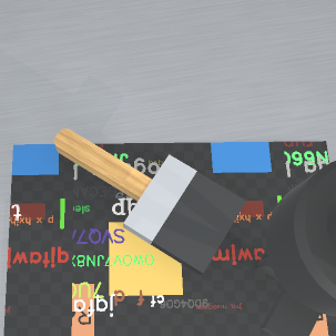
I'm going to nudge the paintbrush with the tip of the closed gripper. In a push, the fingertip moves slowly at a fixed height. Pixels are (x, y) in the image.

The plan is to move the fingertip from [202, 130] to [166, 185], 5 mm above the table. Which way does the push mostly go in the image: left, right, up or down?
down

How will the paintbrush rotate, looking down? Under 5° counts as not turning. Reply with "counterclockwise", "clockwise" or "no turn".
no turn
